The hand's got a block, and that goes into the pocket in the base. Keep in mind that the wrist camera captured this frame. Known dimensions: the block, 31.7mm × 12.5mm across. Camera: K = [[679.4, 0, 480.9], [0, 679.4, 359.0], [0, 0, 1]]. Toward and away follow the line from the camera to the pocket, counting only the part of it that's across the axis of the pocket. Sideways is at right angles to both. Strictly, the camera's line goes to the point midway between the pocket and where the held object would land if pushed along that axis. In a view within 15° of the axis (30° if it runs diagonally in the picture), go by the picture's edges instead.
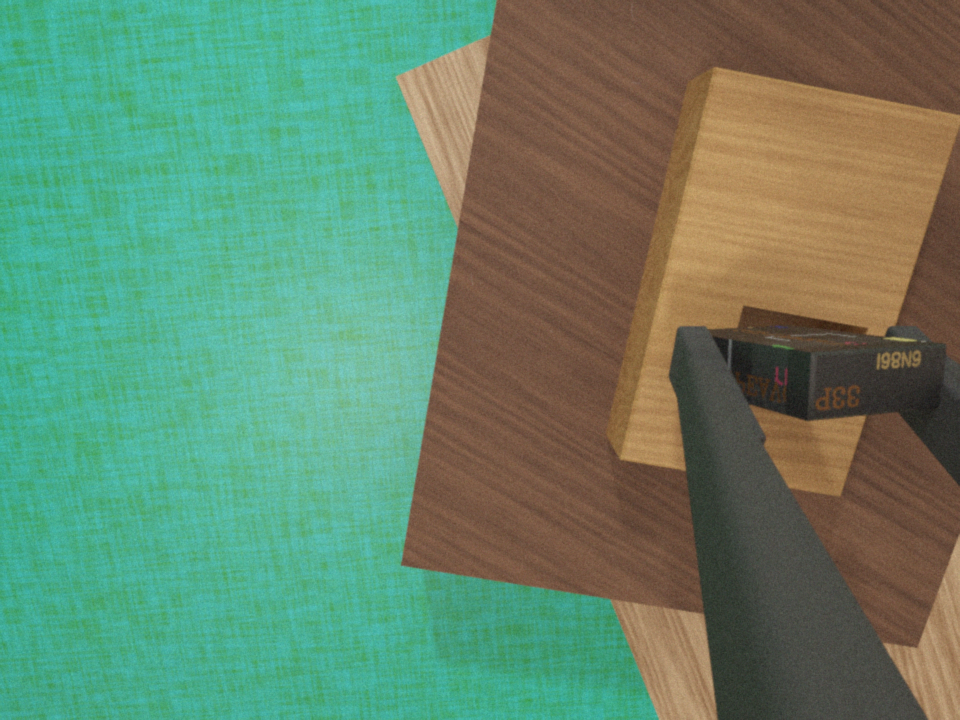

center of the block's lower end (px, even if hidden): (731,353)
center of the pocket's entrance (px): (798,343)
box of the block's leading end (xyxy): [676, 327, 783, 379]
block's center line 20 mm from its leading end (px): (791,364)
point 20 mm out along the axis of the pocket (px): (838,361)
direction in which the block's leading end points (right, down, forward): [-0.30, -0.13, 0.94]
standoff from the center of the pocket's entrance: 11.2 mm
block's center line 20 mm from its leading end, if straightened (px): (764,373)
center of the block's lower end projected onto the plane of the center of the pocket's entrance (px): (715,343)
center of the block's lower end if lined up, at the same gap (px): (819,352)
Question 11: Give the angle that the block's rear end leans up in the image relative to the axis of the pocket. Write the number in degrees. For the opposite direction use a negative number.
+12
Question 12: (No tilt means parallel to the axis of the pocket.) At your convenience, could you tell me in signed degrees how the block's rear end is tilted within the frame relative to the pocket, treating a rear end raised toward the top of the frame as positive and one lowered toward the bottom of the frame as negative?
+12°
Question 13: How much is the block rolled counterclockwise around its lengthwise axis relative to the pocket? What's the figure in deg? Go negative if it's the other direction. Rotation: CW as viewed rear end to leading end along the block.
+10
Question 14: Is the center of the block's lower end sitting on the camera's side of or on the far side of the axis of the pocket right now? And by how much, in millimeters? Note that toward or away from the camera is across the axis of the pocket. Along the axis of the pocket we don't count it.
camera's side, 19.3 mm
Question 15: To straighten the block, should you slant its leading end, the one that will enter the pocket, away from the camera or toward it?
away
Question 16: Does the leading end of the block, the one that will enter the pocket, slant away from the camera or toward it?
toward
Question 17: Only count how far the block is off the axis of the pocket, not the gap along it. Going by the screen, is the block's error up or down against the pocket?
The error is down on the screen.
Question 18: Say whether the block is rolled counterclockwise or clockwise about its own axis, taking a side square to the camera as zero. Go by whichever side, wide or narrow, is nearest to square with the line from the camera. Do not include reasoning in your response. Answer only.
counterclockwise
